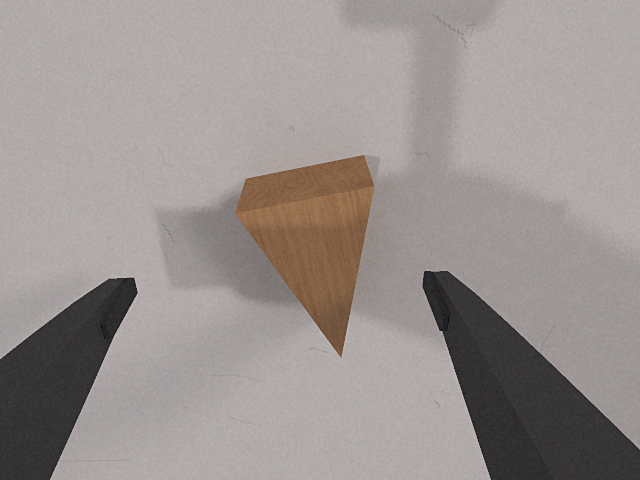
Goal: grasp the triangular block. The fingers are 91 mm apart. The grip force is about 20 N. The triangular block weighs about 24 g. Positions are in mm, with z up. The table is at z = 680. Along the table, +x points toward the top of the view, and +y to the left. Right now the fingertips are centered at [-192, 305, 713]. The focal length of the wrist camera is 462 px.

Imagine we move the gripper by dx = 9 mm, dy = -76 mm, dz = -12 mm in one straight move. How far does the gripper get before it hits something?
About 43 mm
